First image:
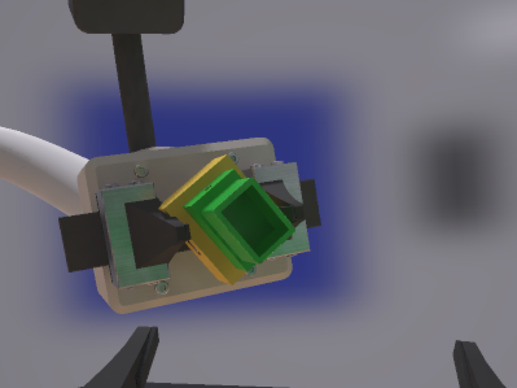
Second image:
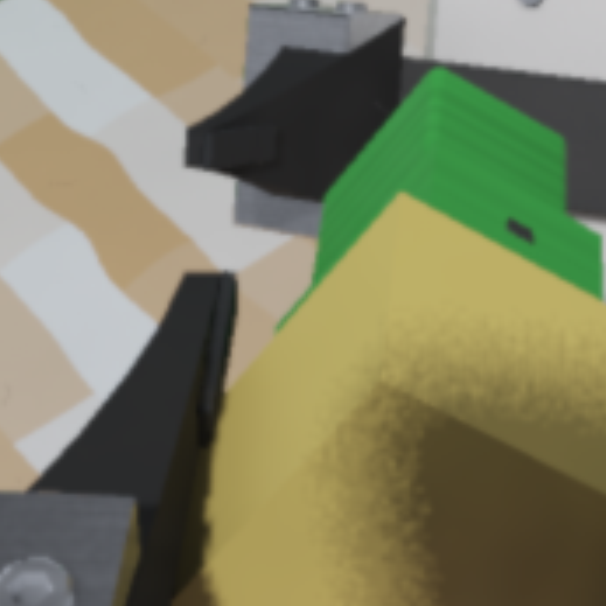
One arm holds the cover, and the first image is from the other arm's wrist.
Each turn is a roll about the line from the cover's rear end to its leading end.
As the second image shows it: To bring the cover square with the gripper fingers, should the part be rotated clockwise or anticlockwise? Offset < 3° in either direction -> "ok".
anticlockwise

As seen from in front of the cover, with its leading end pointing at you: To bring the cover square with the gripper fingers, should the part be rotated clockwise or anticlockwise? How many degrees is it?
32° clockwise
